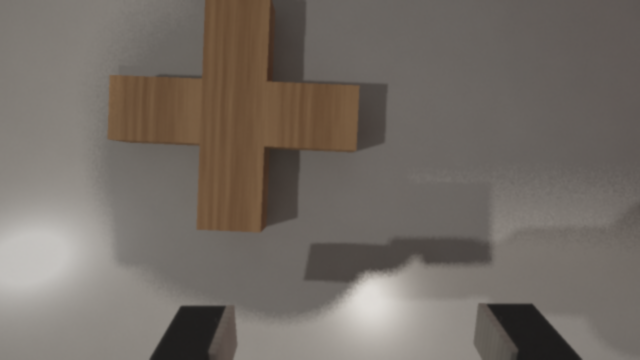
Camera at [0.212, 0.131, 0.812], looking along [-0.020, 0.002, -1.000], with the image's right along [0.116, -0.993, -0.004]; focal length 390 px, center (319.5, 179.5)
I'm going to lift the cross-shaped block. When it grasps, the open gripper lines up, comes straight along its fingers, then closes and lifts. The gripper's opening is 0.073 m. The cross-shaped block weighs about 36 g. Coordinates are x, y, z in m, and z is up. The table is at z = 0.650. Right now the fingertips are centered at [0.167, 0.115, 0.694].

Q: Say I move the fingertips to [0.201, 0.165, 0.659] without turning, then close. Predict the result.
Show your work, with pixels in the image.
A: Open fingertips: [140, 190] and [325, 189]
Their height above the table: 0.009 m
Way in: clear.
The fingers overlap it by 0.009 m from their tips.
Width at the pads: 0.024 m
Once gripped, the pads press on it head-on.
Weight: about 36 g
Center of mass: [237, 115]
The pads can hold that.
Answer: It's held firmly, and lifts cleanly.
